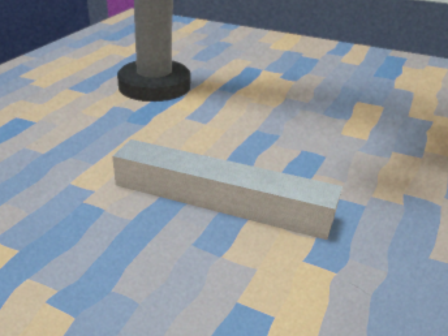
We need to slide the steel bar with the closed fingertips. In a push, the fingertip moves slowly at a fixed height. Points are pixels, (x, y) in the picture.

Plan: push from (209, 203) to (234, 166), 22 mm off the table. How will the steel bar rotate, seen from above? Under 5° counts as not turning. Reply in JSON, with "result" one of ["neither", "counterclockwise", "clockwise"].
{"result": "counterclockwise"}
